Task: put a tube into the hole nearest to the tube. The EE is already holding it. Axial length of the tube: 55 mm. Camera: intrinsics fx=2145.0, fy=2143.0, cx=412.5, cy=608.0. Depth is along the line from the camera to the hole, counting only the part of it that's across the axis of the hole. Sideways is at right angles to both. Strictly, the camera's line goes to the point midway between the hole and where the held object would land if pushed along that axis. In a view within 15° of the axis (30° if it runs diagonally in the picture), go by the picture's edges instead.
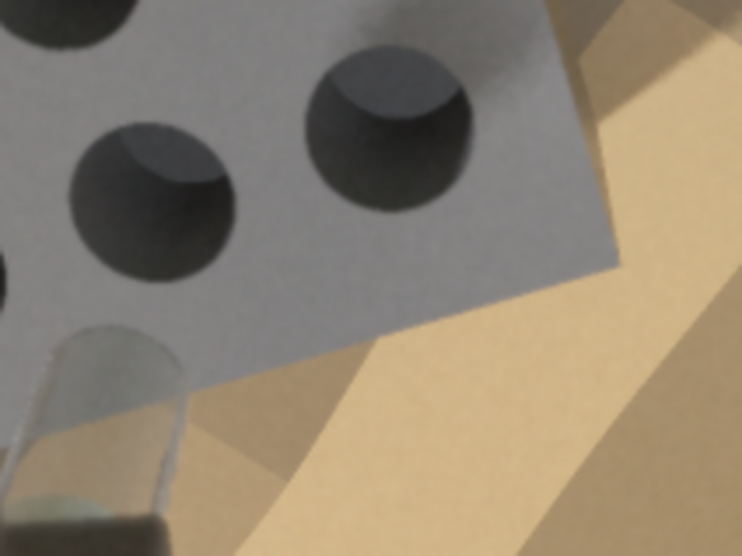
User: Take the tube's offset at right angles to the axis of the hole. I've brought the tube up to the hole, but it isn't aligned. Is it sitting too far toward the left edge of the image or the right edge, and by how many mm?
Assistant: The right edge, 2 mm

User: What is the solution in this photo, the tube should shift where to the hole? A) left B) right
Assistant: A

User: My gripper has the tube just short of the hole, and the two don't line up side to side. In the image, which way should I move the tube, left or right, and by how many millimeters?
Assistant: Left, 2 mm

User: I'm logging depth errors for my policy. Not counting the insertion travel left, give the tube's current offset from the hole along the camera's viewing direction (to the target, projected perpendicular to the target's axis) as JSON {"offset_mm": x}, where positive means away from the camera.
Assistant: {"offset_mm": 5}
